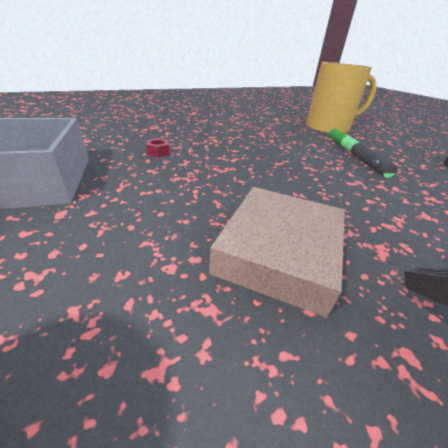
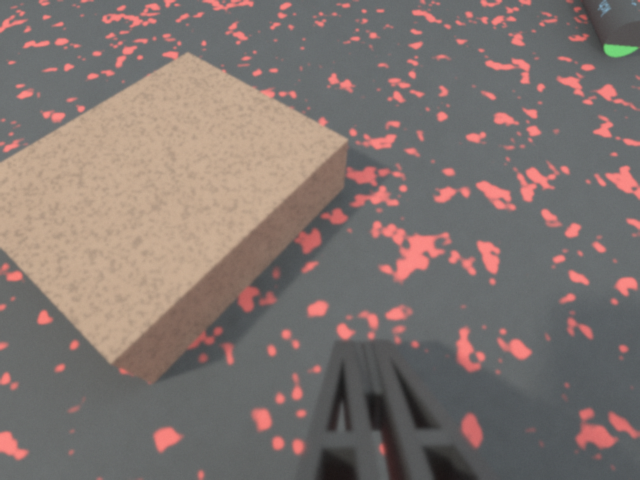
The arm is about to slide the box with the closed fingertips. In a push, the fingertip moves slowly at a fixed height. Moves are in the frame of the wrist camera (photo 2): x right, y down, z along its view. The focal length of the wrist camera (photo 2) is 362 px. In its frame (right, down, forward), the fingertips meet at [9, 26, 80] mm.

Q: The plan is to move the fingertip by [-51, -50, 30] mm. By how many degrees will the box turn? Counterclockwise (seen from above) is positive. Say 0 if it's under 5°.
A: 9
